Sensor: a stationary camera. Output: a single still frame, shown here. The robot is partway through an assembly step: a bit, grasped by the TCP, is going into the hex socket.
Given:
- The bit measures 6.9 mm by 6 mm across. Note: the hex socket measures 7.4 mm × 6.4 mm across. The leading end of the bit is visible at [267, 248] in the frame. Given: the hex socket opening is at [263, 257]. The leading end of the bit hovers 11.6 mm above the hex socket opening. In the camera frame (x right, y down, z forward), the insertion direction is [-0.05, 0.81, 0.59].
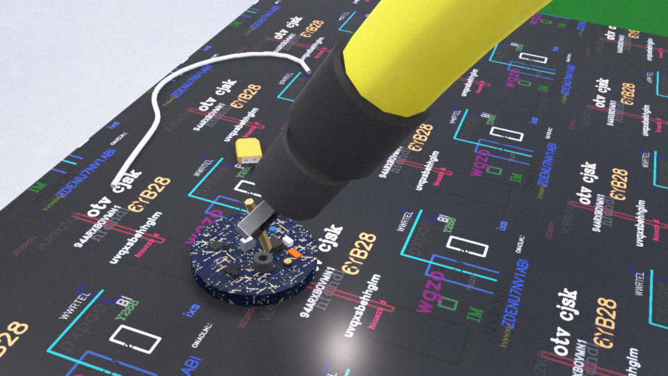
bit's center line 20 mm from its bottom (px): [260, 229]
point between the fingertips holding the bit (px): [256, 227]
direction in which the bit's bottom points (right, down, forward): [0.23, 0.74, 0.63]
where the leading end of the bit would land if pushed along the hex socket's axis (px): [267, 260]
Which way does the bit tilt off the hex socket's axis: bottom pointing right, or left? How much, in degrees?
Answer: right, 16°
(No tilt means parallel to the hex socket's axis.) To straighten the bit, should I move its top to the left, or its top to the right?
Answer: Top to the right
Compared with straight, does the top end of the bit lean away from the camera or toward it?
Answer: toward
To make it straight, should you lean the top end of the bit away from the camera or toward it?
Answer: away
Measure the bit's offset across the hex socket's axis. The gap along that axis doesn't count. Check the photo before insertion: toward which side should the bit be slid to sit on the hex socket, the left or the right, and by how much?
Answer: The left, 4 mm
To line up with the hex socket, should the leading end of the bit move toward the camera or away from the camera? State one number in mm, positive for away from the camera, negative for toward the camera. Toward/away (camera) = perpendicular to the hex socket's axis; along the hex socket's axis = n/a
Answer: 3
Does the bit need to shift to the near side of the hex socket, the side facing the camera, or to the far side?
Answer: far
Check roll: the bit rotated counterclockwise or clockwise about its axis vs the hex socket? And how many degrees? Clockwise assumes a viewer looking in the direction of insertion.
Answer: Can't tell exactly from this view: probably between 9° counterclockwise and 48° counterclockwise. I'd look again from closer, or from another side.
